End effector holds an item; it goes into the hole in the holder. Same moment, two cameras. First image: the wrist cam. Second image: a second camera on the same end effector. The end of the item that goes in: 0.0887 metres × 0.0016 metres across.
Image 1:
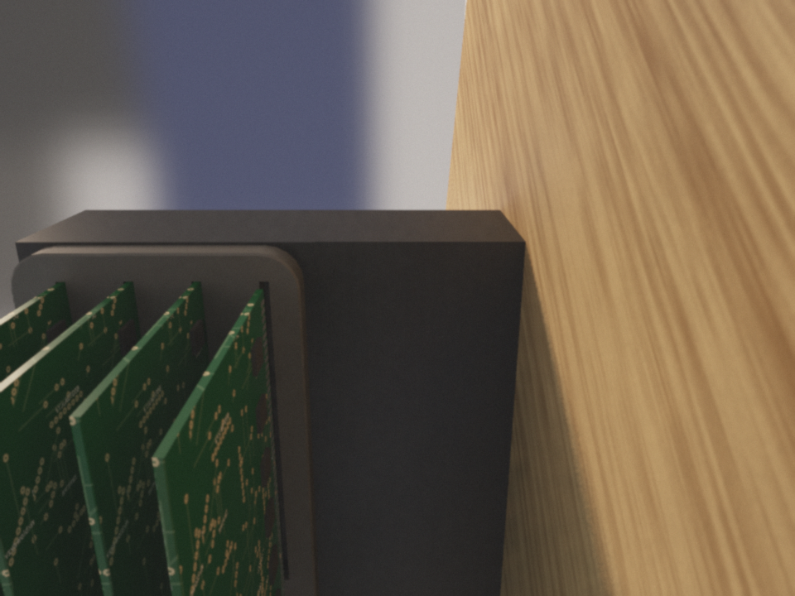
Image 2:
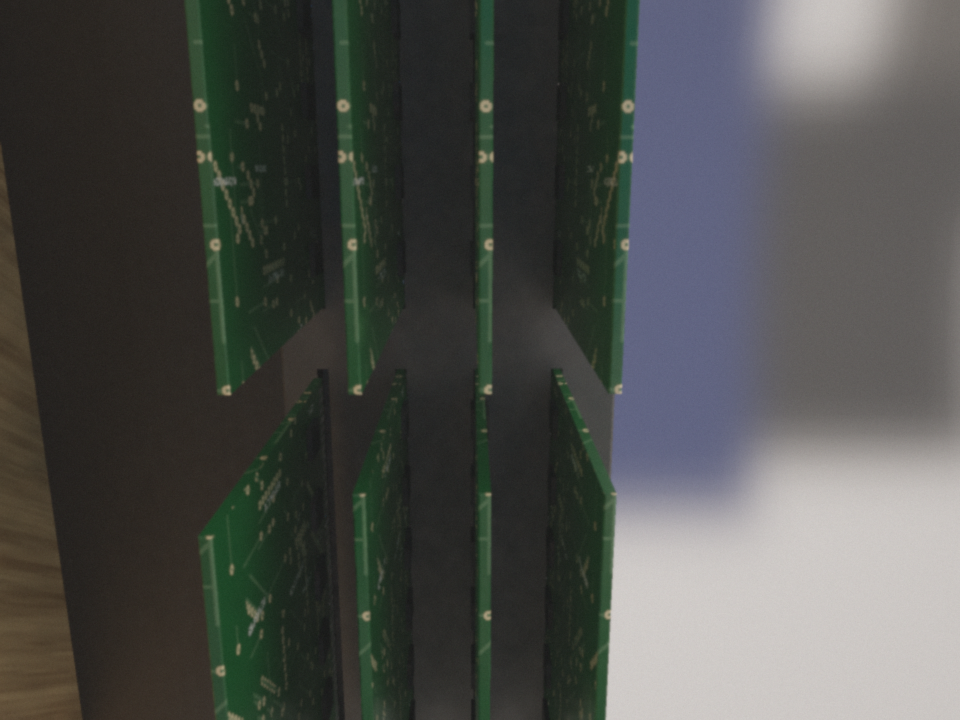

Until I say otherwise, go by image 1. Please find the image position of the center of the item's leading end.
(272, 454)

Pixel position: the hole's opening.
(275, 444)

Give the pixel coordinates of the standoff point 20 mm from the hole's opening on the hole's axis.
(261, 491)

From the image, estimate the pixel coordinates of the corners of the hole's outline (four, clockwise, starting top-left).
(259, 287), (269, 287), (289, 575), (280, 576)

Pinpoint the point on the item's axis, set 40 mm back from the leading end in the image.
(236, 570)

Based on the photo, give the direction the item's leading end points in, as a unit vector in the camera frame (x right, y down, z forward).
[-0.01, -0.33, 0.94]

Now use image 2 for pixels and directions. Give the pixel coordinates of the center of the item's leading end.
(328, 578)

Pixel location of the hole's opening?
(332, 566)

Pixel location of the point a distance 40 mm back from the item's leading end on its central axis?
(285, 706)

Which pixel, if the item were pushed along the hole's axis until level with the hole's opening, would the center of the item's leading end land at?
(332, 567)

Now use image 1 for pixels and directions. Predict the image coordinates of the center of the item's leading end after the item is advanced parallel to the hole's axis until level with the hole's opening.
(275, 443)

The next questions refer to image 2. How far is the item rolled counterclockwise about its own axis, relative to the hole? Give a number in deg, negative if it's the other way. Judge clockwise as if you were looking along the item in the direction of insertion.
0.0

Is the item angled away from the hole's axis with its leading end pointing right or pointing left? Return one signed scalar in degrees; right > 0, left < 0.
-0.2
